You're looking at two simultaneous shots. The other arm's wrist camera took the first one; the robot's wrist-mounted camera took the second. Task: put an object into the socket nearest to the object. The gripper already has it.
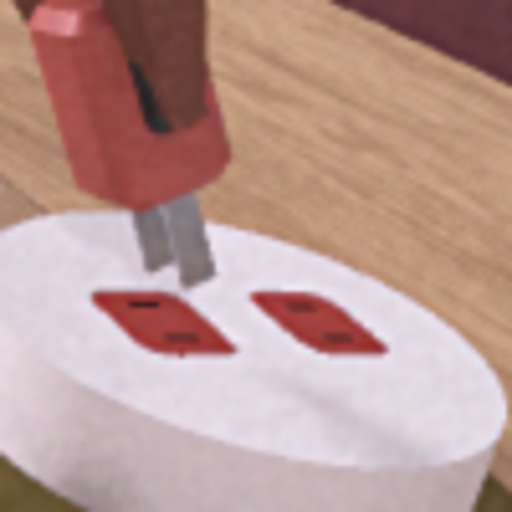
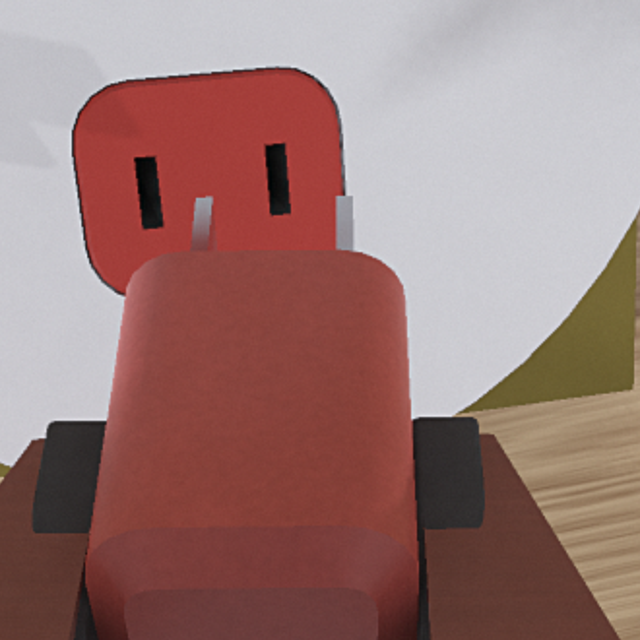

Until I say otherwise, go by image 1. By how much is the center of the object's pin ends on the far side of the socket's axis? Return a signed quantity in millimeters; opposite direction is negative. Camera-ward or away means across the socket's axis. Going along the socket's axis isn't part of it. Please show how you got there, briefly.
Image 1: tip at (181, 275), socket at (163, 321)
Image 2: tip at (276, 223), socket at (214, 186)
Let g be the gap along the axis, d the offset away from image 1's camera, and s the offset to the right in image 1
s ≈ 0.9 mm
In image 1 it looks 8.6 mm out along the axis: 0.92 g + 0.38 d = 8.6
In image 2 it looks 6.1 mm out along the axis: 0.22 g - 0.92 d - 0.32 s = 6.1
Solving: g = 11.1 mm, d = -4.3 mm
Answer: -4.3

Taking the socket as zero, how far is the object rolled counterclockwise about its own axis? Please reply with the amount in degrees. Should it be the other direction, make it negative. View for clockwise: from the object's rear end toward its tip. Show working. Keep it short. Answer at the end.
Across its tip, its midline runs from (166, 282) to (196, 268)
Matched to the socket, that would run from (166, 282) to (196, 268)
So it's rolled about 0°
Answer: 0

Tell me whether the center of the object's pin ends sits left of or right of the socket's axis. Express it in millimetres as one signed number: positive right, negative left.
0.9

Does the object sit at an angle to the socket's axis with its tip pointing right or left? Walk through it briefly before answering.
Tip at (181, 275)
30 mm back along its center line: (137, 113)
If it were straight, that would be at (223, 113)
The difference has a component of 83.2 px left
At about 6.06 px/mm, that's 83.2 / 6.06 = 13.7 mm
Its rear end leans asin(13.7 / 30) = 27° that way, so its tip points right
Answer: right

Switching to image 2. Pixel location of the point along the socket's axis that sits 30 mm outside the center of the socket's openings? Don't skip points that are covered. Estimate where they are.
(268, 252)

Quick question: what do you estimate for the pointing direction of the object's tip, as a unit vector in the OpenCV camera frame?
[-0.01, -0.75, 0.66]

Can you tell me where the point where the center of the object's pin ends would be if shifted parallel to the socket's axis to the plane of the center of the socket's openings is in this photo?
(255, 200)

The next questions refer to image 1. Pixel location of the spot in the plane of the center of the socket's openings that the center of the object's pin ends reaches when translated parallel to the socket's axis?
(166, 332)

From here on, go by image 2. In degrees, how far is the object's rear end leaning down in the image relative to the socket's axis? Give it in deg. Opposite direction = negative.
24
